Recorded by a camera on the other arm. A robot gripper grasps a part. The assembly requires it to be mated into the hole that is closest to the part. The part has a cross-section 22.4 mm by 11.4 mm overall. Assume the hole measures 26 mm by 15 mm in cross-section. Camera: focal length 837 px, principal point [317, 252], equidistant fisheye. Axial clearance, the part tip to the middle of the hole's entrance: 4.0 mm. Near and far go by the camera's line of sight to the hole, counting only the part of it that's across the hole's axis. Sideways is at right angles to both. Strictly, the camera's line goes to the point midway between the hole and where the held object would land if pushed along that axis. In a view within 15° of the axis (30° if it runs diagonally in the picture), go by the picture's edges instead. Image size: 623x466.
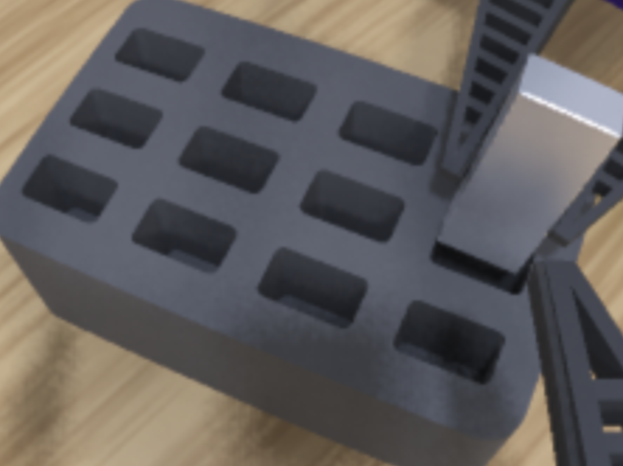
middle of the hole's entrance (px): [483, 255]
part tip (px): [482, 239]
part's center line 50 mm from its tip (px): [553, 129]
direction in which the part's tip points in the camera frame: [-0.13, 0.45, 0.88]
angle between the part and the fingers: 78°
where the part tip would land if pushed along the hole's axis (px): [480, 246]
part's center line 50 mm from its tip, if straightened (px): [523, 126]
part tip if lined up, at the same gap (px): [485, 248]
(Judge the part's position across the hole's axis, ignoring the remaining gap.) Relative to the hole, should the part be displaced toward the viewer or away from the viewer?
Toward the viewer
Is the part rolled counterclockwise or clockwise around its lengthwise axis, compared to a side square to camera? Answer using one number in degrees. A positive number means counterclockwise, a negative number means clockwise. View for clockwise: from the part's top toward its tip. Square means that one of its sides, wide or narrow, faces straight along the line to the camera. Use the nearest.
13
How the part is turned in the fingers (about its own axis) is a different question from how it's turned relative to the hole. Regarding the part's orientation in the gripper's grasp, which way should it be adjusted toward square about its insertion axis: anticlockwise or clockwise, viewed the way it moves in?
Clockwise
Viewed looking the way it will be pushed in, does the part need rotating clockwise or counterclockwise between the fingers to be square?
clockwise
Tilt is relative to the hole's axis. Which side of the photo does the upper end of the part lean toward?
The right.
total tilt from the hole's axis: 8°
